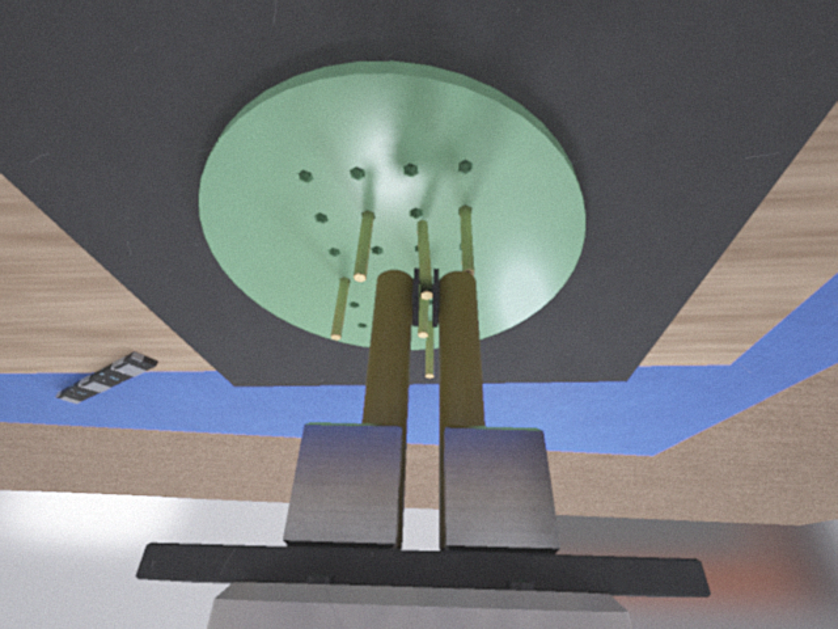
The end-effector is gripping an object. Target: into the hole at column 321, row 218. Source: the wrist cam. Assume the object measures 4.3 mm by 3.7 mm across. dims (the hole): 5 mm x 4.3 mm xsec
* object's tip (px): (422, 223)
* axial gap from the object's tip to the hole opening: 2.3 mm
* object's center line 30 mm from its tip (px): (426, 288)
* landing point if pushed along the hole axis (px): (422, 219)
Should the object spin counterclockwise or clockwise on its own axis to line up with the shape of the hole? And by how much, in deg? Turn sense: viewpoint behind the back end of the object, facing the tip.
Can't tell exactly from this view: somewhere between 20° clockwise and 14° counterclockwise. A closer look or another angle would help.
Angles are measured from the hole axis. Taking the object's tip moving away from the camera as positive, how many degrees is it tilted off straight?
4°
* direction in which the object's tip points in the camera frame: [-0.04, -0.79, 0.61]
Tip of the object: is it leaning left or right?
Left.
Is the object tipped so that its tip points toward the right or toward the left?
Its tip points toward the left.
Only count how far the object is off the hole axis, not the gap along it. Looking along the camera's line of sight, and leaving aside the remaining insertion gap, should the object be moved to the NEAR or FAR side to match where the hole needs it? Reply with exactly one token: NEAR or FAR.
FAR
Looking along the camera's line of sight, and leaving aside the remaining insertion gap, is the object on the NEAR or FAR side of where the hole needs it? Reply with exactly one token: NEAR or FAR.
NEAR
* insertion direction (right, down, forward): [0.03, -0.83, 0.56]
